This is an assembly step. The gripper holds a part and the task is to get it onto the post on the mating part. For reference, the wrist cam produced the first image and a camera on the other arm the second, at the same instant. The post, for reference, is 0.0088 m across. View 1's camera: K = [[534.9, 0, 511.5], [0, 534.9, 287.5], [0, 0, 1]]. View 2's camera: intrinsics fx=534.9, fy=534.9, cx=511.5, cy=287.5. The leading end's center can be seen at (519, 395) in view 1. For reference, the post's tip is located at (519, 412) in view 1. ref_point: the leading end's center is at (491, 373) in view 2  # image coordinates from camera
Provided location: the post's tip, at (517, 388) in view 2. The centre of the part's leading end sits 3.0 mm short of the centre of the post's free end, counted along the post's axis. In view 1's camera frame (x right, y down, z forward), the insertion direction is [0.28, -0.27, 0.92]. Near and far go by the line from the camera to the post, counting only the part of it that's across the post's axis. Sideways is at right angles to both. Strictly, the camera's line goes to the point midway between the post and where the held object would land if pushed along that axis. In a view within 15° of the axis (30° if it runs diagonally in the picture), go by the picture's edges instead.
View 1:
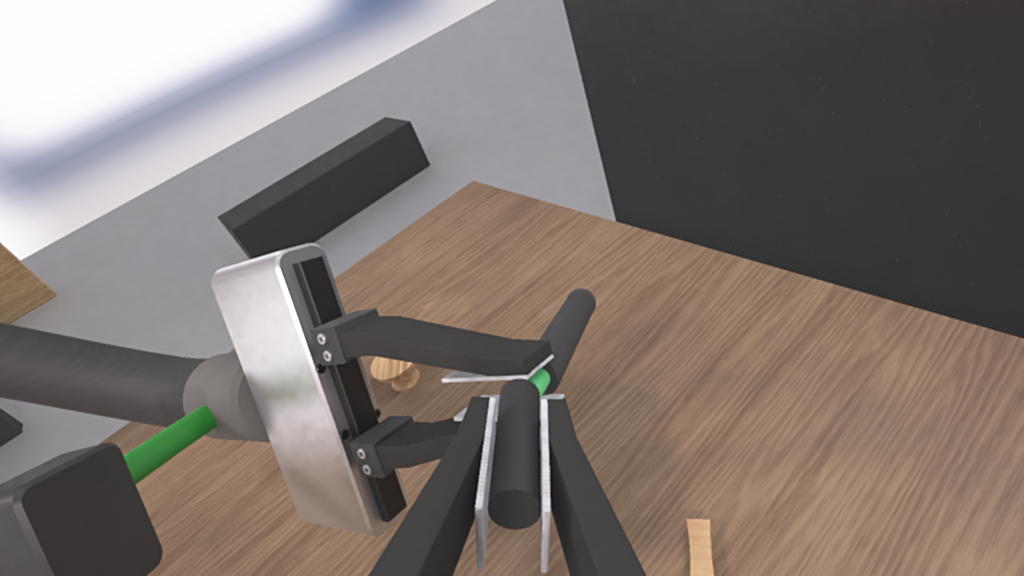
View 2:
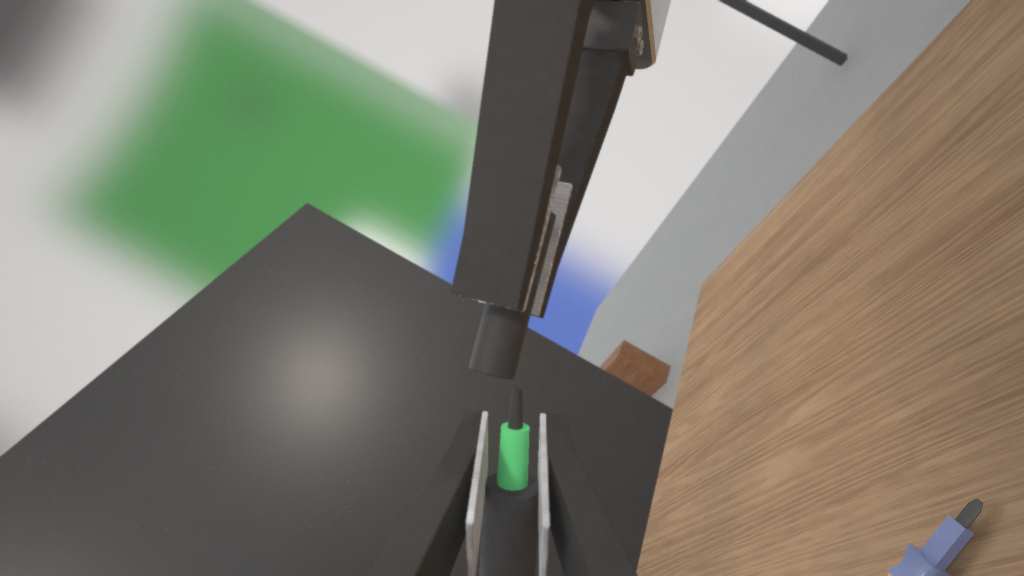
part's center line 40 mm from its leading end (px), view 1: (515, 485)
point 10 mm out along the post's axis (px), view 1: (511, 427)
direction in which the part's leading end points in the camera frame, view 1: [0.04, -0.41, 0.91]
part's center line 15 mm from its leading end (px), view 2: (504, 322)
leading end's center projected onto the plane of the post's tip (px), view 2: (490, 383)
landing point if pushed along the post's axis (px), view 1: (522, 391)
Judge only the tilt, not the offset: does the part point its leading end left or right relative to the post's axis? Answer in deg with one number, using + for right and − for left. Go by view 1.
-16
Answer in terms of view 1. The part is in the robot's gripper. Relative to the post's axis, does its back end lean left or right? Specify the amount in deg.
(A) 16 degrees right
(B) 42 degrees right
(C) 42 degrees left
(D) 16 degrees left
A
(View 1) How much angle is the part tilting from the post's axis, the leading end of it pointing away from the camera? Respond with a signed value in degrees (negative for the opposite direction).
-1
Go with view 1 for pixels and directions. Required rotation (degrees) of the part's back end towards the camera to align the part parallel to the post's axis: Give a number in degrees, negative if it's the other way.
1
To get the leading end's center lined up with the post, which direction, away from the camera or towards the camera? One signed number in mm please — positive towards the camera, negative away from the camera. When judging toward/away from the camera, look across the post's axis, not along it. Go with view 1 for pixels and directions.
-8
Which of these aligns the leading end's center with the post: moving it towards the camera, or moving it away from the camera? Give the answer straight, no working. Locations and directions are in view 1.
away
